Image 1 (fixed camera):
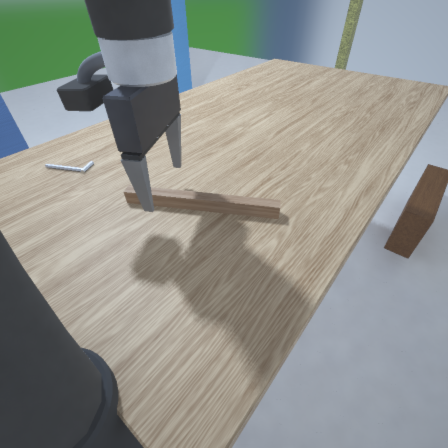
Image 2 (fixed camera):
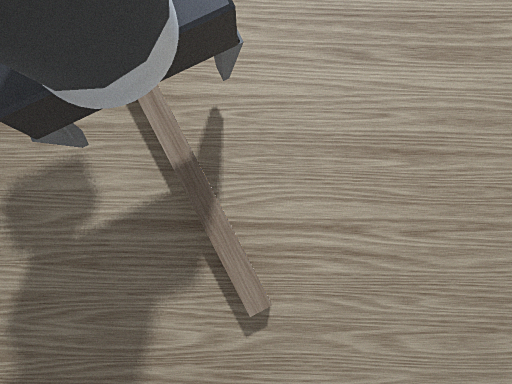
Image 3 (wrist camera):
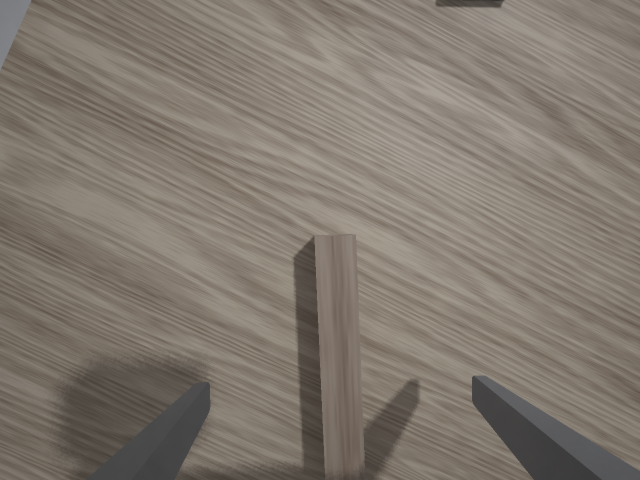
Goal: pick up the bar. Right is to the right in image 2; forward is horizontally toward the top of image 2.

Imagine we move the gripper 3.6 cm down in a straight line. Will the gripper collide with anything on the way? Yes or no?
Yes
